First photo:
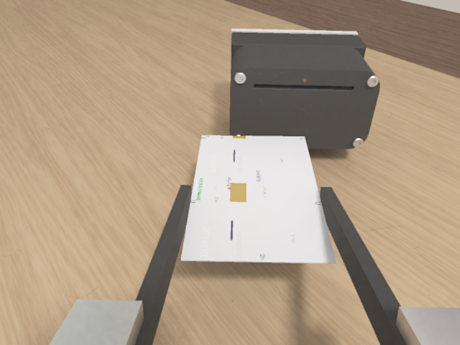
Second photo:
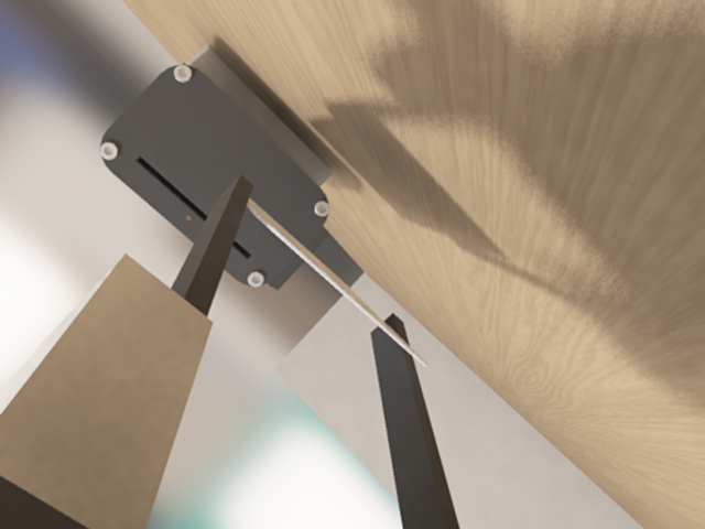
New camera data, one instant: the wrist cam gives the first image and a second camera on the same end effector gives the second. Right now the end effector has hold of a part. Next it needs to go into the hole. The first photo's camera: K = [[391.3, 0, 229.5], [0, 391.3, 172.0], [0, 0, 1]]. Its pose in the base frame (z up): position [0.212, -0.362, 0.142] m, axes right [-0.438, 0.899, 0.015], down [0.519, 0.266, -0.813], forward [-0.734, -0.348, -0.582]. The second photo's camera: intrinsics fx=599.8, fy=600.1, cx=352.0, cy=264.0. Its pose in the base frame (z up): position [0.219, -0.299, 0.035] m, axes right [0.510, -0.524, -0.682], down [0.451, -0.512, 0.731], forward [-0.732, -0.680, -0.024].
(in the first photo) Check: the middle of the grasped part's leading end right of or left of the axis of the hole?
left
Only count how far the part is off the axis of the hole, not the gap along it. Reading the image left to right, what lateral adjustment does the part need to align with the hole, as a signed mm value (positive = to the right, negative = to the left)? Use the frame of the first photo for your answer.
+31.0 mm
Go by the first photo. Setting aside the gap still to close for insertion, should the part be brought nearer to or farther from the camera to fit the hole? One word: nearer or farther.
nearer
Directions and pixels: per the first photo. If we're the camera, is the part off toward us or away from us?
away from us
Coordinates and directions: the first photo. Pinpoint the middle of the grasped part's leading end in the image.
(253, 136)
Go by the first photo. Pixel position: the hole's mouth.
(303, 87)
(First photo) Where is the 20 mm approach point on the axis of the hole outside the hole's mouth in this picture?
(308, 103)
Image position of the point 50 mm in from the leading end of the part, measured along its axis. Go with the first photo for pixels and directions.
(255, 196)
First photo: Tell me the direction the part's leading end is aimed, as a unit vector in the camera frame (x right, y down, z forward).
[0.03, -0.58, 0.81]
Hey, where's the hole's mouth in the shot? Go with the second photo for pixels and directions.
(196, 209)
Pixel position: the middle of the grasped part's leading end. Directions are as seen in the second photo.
(289, 235)
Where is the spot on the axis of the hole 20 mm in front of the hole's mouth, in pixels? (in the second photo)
(196, 216)
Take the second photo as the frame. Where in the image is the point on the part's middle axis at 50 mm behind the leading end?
(315, 262)
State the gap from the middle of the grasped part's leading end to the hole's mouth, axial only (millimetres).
25.4 mm
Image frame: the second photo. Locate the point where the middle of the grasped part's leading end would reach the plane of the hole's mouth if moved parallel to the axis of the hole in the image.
(280, 225)
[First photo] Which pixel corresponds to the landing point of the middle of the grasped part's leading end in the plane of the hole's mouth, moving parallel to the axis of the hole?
(252, 114)
